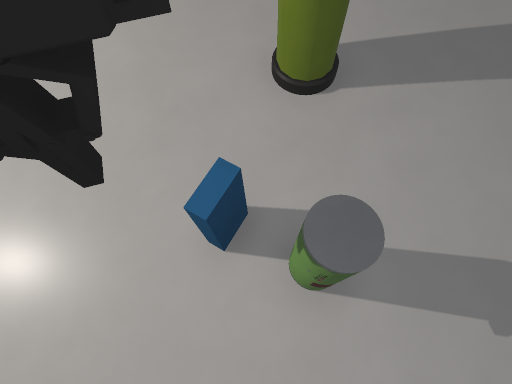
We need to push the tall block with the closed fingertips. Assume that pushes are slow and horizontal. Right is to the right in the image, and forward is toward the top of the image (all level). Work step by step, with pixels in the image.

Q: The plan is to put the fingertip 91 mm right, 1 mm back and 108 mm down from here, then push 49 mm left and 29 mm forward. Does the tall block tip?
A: Center of mass: (222, 211)
Path: (261, 227) to (206, 196)
The push is 77 mm up, and the edge of the base is 10 mm past the center of mass.
Tipping takes table friction over about 0.1, and most tables have more.
Answer: Yes
